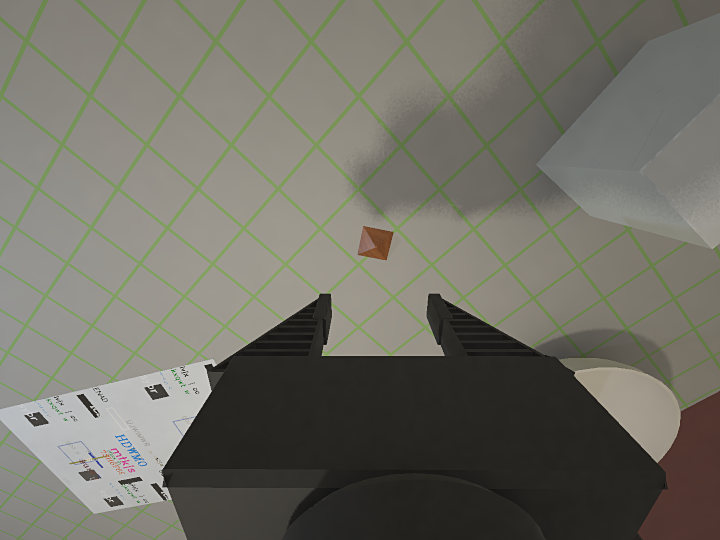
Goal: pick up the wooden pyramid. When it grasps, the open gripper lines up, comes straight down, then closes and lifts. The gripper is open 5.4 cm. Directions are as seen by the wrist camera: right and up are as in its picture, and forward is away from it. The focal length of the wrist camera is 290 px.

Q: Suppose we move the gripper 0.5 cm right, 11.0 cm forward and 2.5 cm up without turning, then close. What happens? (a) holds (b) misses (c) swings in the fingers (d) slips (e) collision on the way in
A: b
